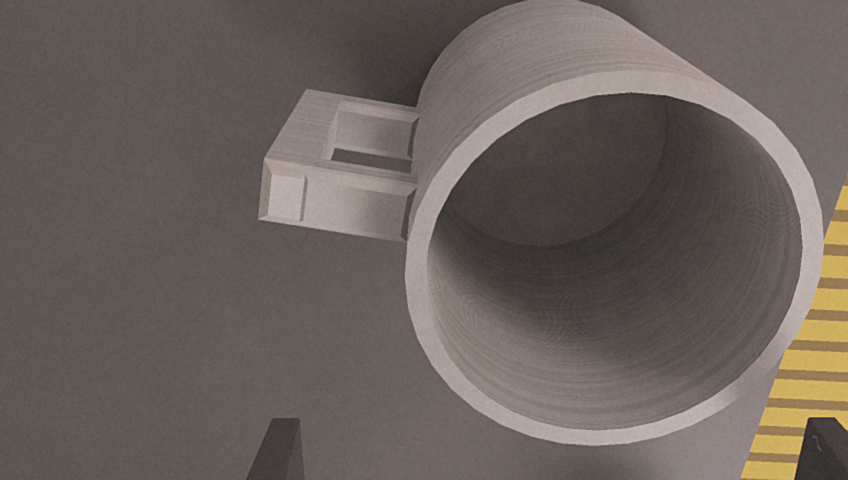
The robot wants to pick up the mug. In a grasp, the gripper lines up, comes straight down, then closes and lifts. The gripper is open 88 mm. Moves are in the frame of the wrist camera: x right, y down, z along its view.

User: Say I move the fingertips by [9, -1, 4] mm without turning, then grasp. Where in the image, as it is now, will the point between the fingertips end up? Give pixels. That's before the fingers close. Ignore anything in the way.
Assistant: [596, 452]

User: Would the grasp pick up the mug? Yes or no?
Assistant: No
